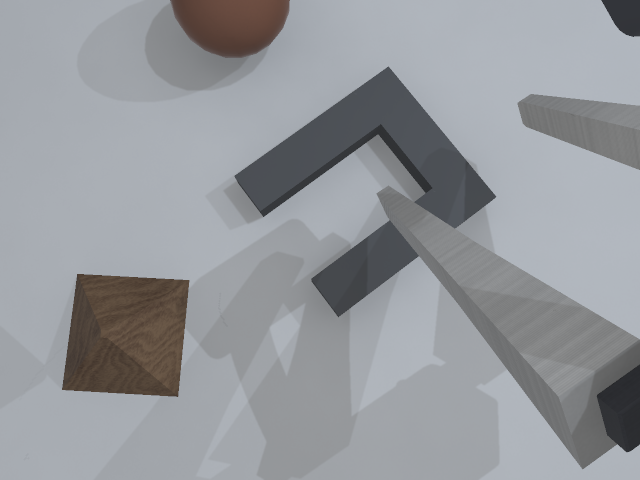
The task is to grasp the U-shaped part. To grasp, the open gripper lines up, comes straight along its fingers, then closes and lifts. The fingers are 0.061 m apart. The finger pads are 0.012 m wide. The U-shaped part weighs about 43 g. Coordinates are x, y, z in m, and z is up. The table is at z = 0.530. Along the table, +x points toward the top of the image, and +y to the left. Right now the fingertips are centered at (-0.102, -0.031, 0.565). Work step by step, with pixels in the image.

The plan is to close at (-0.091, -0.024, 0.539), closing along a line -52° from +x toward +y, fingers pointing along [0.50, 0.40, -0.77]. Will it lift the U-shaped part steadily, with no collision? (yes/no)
Open fingertips: (371, 191) and (478, 108)
Their height above the table: 0.009 m
Way in: clear.
The fingers overlap it by 0.009 m from their tips.
Width at the pads: 0.019 m
Once gripped, the pads press on it head-on.
Weight: about 43 g
Center of mass: (374, 182)
The pads can hold that.
Answer: yes
